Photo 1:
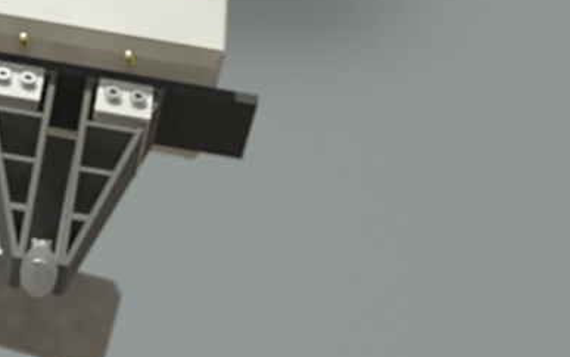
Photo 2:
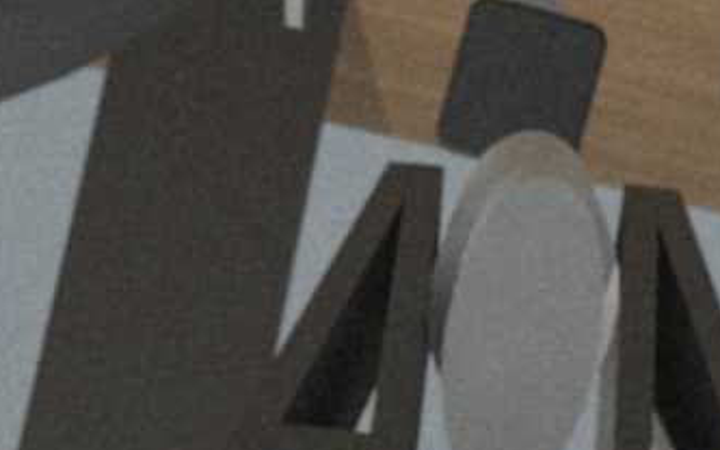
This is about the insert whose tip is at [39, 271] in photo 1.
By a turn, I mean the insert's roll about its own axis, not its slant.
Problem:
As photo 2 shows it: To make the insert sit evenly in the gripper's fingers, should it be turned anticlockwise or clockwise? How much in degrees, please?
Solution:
anticlockwise, 4 degrees
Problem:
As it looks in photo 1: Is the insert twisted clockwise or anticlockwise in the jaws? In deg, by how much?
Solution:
anticlockwise, 4 degrees
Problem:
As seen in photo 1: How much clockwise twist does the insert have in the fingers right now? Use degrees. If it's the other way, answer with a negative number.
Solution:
-4
